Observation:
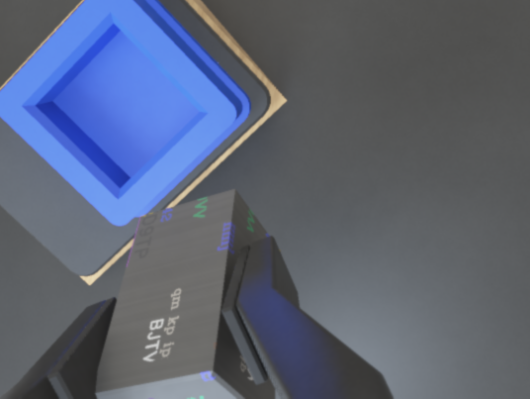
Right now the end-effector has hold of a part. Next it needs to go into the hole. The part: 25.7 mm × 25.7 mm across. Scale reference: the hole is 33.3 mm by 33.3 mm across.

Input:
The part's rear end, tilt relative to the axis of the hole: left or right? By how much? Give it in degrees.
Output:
1° right
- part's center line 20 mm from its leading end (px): [202, 302]

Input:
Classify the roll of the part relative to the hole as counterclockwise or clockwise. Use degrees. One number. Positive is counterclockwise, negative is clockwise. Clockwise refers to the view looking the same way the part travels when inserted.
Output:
-21

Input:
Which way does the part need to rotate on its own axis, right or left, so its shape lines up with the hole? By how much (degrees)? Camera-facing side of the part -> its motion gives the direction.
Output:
21° left
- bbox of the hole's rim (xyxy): [31, 22, 198, 190]
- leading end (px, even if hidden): [213, 232]
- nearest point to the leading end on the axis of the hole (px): [81, 121]
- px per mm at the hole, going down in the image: 3.6

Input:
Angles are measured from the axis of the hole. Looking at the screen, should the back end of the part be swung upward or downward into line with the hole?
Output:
upward

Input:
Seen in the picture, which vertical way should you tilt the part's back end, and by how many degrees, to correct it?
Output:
Up, 32°
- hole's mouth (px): [114, 109]
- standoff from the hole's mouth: 22 mm
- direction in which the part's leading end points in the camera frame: [0.01, -0.70, 0.72]
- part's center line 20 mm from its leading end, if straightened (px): [196, 264]

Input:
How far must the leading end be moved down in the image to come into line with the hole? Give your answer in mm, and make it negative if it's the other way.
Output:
-28

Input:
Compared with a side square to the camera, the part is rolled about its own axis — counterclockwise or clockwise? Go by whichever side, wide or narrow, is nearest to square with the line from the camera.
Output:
counterclockwise
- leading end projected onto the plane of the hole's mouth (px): [227, 206]
